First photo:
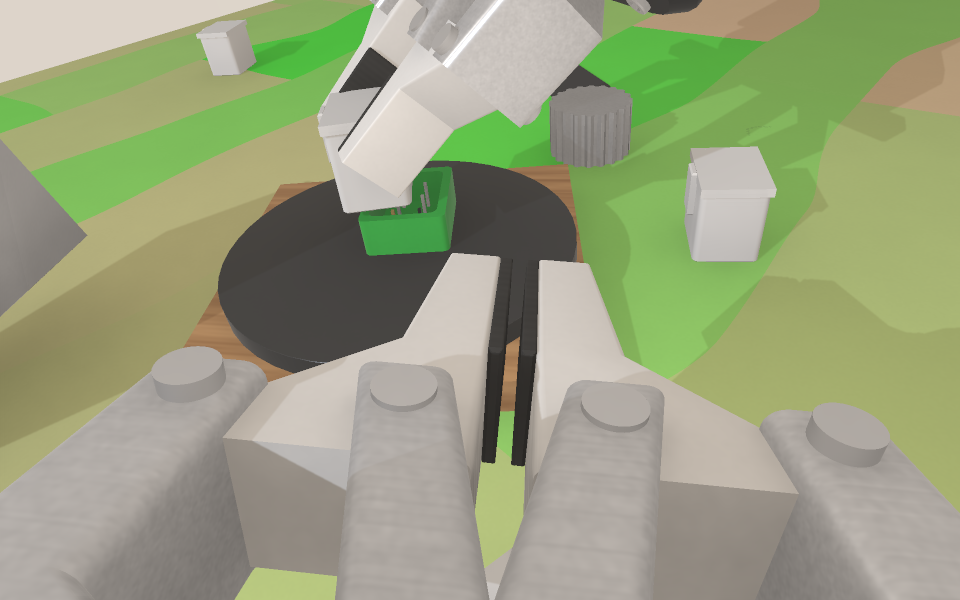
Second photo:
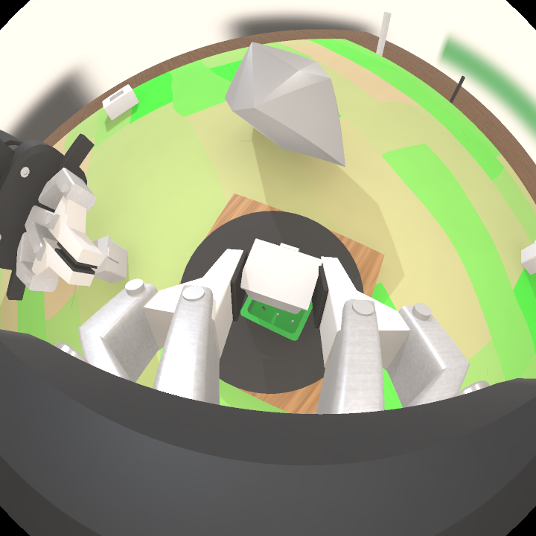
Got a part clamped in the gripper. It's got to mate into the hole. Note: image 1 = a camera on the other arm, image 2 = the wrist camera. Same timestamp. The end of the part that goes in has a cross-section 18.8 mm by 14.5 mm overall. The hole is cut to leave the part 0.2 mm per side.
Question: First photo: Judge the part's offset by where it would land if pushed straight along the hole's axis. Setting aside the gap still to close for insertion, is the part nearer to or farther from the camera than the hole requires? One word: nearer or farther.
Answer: nearer
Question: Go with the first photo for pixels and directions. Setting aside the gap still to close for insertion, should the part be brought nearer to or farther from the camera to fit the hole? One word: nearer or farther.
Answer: farther
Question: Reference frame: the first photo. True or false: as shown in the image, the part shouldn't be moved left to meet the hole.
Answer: True
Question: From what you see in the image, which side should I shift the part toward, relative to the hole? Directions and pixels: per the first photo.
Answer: The right
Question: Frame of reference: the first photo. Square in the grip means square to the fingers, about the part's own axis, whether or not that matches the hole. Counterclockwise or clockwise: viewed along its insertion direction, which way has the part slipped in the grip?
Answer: It has slipped clockwise in the grip.
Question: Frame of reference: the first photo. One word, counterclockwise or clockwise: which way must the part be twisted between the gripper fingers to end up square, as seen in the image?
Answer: counterclockwise
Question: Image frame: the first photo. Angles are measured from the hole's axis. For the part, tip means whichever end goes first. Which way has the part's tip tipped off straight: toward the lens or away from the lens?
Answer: Toward the lens, by 2°.
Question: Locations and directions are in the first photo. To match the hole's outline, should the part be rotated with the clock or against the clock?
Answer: with
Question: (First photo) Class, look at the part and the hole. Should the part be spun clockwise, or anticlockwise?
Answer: clockwise
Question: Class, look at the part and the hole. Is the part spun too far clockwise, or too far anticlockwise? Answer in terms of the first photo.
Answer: anticlockwise
